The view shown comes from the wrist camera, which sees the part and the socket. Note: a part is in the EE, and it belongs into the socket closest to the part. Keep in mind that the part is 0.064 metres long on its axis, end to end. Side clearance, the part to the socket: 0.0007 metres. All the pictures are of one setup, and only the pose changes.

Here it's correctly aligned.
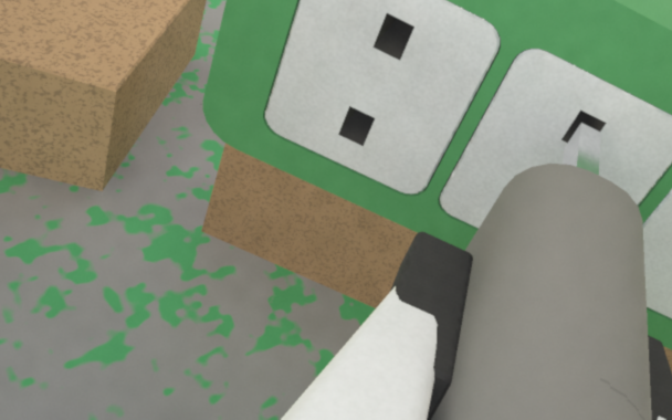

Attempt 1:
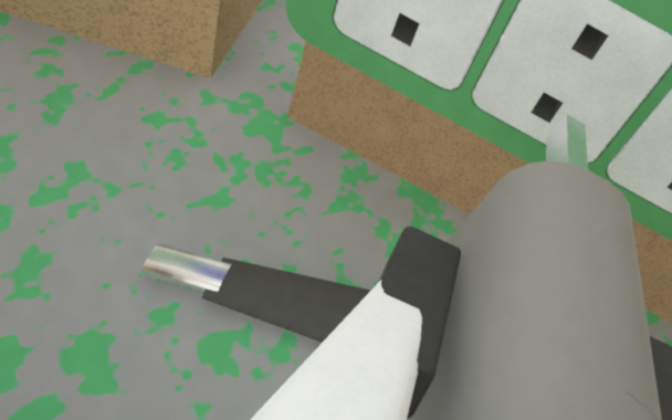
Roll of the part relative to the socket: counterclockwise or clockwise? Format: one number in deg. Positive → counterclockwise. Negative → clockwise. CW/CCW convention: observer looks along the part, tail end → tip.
-8.3
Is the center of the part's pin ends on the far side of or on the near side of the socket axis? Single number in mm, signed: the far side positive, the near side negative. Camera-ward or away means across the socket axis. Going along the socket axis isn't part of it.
0.0
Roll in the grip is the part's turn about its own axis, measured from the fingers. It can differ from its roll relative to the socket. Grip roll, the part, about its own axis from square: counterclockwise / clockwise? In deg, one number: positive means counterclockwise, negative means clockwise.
-7.7
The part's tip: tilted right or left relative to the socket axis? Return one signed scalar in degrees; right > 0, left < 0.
-11.8
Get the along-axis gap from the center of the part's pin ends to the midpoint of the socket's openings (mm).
31.2

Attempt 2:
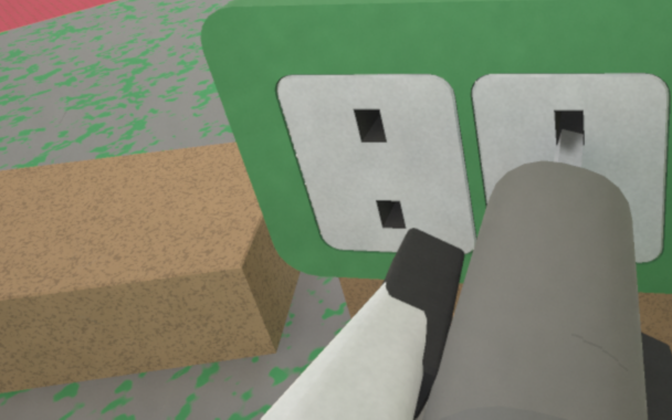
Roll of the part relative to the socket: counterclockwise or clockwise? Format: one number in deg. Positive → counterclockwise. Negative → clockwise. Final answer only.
-16.3
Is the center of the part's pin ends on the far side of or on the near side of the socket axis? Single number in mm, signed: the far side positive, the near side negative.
3.5
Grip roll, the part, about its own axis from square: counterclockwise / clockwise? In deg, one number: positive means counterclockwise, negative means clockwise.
14.2
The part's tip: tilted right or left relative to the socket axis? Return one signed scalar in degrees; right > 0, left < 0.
-0.8
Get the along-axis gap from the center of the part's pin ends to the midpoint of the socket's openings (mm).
1.5

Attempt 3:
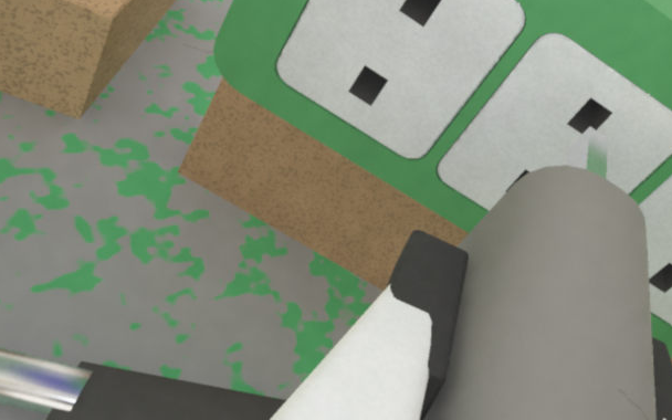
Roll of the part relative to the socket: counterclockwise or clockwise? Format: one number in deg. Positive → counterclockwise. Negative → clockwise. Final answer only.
0.0
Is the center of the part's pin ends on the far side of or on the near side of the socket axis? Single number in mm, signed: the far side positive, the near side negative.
0.1
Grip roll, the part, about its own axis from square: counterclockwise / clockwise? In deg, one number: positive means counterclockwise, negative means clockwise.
-8.5
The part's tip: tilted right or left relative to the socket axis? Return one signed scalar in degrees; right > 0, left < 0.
-0.1
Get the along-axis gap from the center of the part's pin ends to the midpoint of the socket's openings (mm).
8.1
